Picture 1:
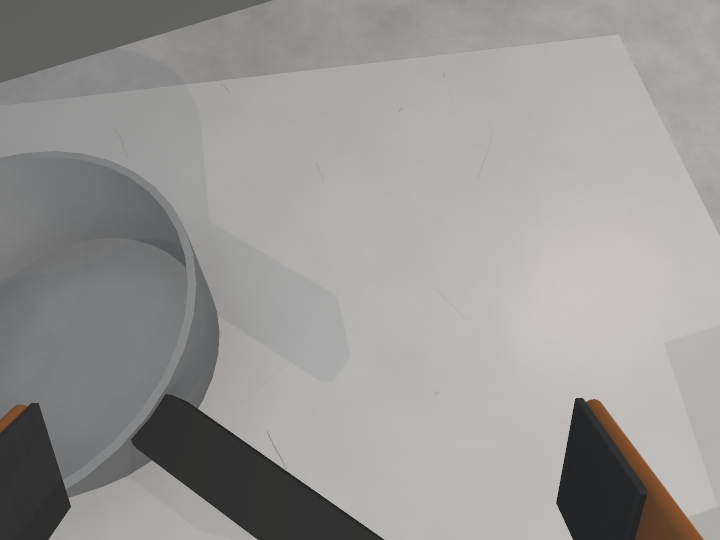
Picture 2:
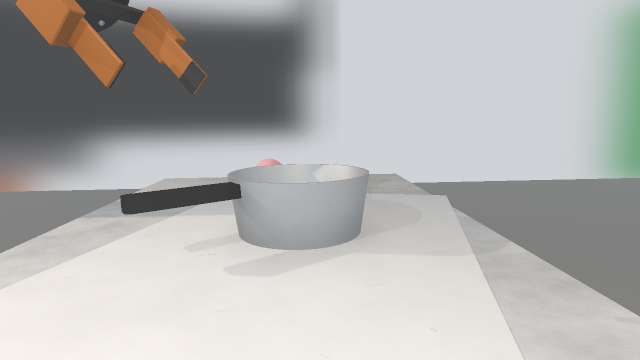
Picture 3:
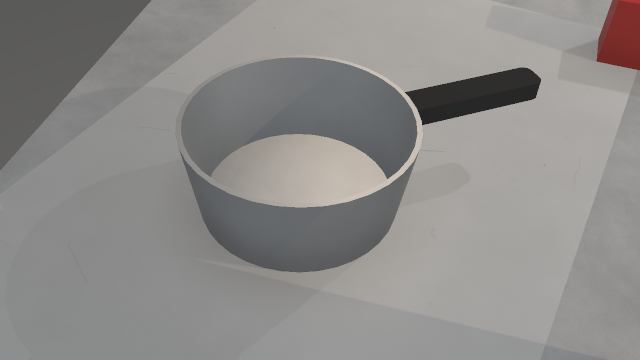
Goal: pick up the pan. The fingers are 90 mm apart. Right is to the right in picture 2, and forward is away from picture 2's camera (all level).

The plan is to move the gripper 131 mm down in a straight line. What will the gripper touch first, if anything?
The pan
